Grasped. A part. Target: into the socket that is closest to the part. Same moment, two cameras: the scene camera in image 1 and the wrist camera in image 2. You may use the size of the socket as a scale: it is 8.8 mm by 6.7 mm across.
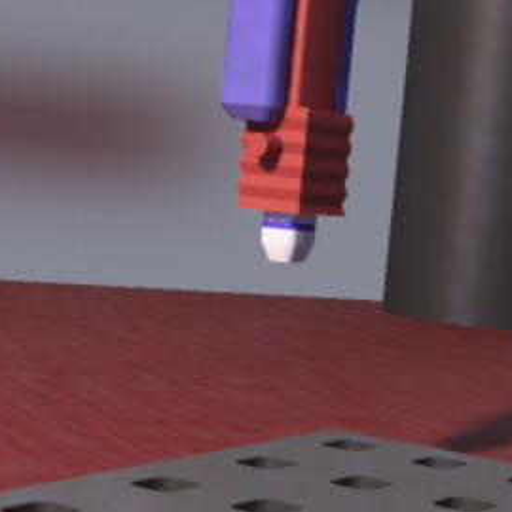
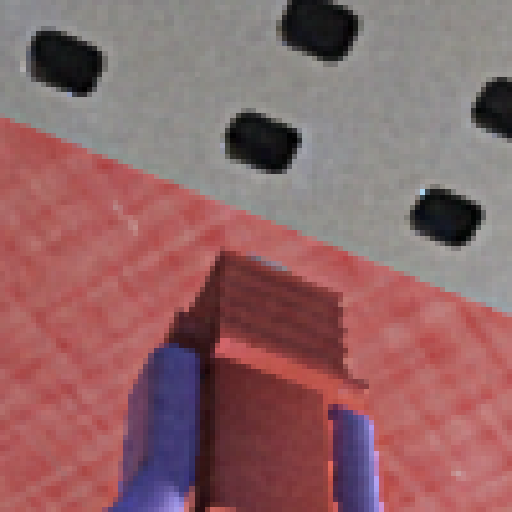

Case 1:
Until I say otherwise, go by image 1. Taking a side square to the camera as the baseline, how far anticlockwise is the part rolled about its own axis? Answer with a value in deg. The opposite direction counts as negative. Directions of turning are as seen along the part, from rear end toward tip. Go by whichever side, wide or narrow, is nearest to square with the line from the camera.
-31

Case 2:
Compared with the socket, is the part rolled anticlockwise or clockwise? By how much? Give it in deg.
0°

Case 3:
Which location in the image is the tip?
(285, 261)

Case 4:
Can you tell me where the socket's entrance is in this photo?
(266, 462)

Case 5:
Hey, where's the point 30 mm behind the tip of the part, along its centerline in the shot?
(306, 50)

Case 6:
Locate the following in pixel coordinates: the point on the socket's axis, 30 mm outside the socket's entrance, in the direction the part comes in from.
(286, 258)

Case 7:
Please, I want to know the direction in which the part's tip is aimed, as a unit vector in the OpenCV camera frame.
[-0.10, 0.99, 0.12]

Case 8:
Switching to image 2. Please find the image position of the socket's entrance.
(261, 142)

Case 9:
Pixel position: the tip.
(261, 273)

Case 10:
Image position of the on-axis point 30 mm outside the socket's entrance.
(261, 275)

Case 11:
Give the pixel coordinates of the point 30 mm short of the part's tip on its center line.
(262, 452)

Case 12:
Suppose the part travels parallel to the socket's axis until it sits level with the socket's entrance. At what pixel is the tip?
(261, 142)

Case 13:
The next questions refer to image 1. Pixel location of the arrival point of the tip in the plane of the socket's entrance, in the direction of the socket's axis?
(266, 462)

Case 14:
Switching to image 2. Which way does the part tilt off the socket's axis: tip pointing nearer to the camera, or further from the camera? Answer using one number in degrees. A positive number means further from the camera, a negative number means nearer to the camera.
0

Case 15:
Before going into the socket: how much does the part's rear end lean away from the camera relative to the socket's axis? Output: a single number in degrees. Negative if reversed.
0
